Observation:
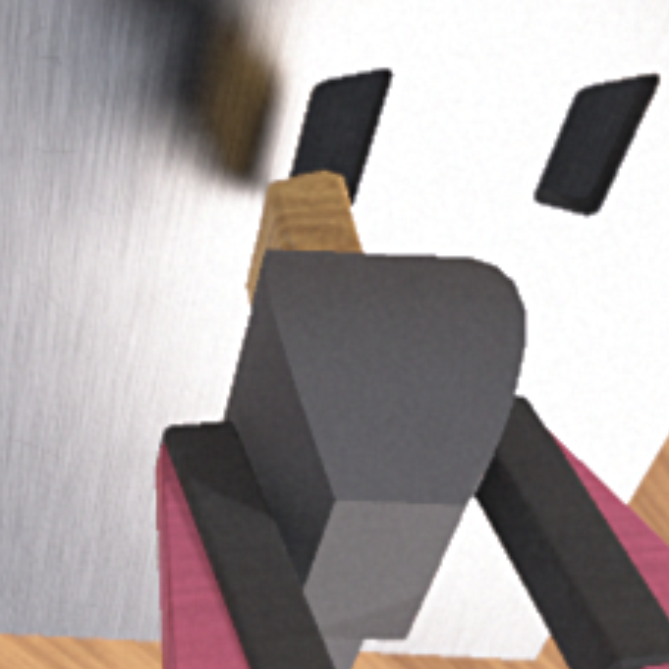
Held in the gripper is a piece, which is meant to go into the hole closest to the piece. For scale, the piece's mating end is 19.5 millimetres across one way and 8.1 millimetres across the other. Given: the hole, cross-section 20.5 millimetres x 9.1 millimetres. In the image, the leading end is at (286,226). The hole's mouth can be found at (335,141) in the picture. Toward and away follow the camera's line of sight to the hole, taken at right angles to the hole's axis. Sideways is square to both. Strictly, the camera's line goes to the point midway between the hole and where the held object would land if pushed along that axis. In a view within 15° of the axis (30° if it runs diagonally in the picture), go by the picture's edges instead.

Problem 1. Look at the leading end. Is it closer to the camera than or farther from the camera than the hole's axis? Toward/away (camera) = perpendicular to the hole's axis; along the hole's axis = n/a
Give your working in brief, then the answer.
Leading end at (286,226), hole at (335,141)
Gap along the axis ≈ 7.2 mm
Pushed straight in, it lands at (277,190)
Its miss has a component of 30.5 px farther from the camera
Scale that way ≈ 6.56 px/mm
Offset = 30.5 / 6.56 = 4.6 mm
So: Farther

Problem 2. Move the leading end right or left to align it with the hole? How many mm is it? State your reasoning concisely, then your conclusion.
Leading end at (286,226), hole at (335,141)
Gap along the axis ≈ 7.2 mm
Pushed straight in, it lands at (277,190)
Its miss has a component of 68.8 px left
Scale that way ≈ 8.81 px/mm
Offset = 68.8 / 8.81 = 7.8 mm
So: Right, 7.8 mm

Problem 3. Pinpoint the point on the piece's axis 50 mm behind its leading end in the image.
(365,552)

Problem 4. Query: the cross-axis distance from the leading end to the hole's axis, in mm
9.1 mm
